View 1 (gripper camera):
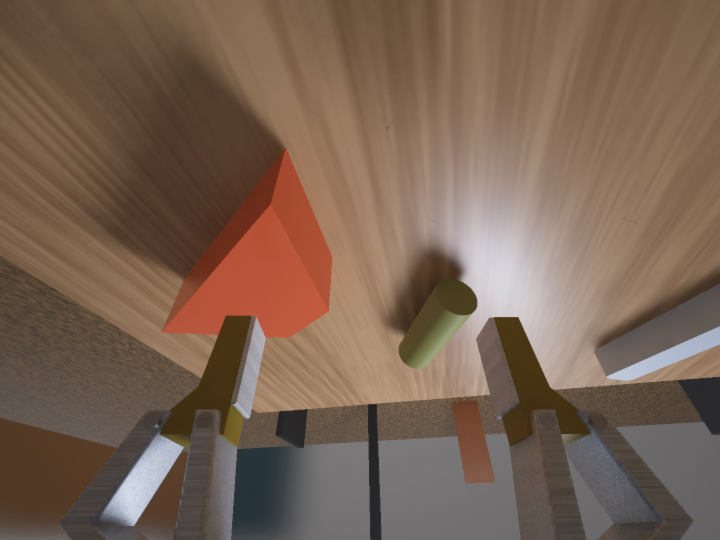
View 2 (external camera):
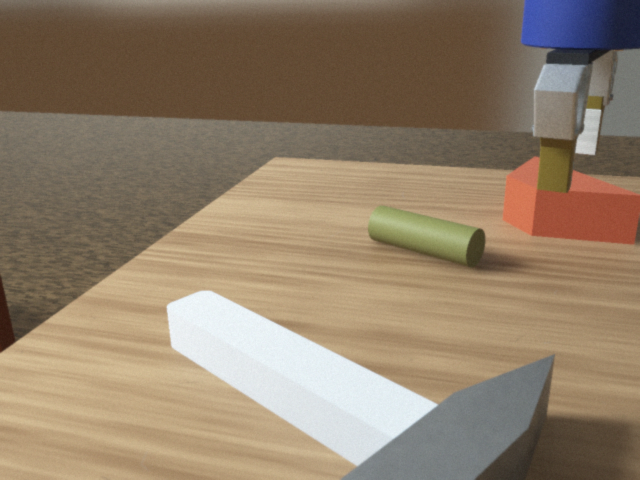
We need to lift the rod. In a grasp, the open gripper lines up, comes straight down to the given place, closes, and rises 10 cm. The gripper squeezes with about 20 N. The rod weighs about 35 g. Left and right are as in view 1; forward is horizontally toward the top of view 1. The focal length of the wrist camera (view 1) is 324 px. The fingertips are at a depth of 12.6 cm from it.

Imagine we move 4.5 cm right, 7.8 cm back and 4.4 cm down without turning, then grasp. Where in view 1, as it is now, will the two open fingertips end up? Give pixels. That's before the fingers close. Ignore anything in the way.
(370, 327) and (499, 327)

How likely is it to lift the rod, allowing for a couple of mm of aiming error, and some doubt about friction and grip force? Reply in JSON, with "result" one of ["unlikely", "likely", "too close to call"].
{"result": "likely"}
